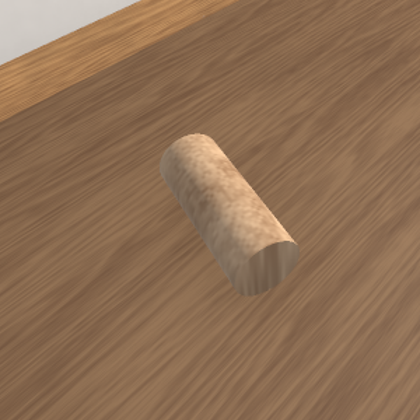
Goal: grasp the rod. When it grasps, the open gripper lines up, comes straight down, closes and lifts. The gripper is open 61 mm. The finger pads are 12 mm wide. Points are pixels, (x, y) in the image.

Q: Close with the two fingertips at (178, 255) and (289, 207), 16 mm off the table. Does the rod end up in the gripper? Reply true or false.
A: true
